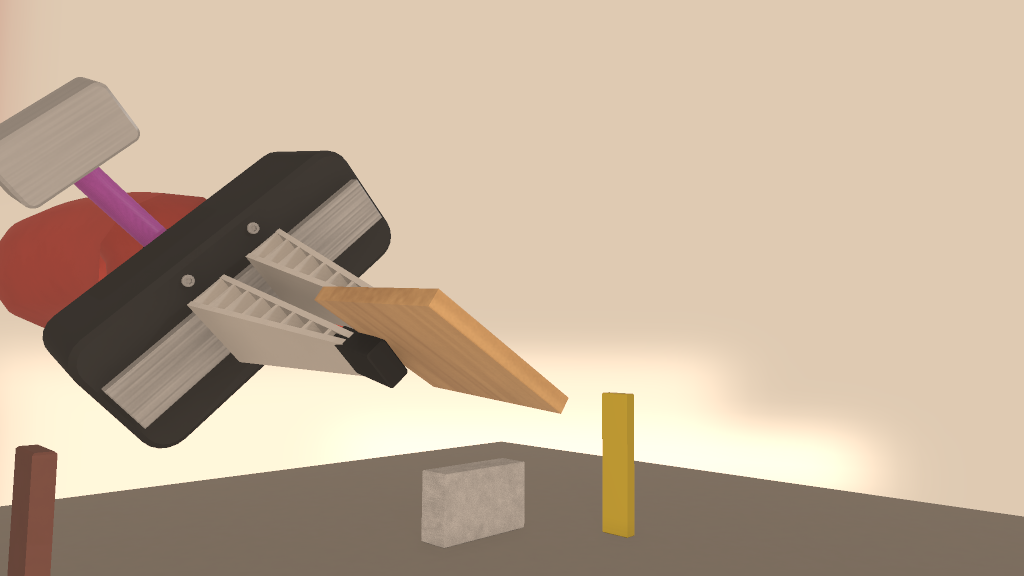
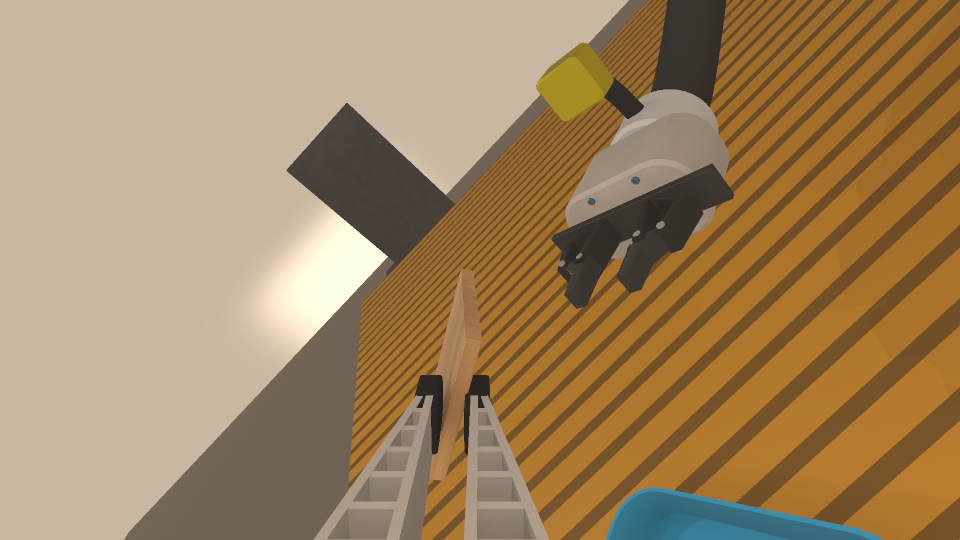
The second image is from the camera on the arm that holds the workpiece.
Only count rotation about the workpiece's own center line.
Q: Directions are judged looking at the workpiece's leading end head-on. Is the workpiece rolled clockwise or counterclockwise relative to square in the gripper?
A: Counterclockwise
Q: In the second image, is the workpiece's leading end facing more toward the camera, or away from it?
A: Away
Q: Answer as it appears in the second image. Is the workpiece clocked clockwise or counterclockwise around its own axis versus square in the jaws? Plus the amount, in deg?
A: Clockwise, 13°
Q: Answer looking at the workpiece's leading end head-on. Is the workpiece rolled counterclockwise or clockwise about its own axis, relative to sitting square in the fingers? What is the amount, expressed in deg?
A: Counterclockwise, 13°
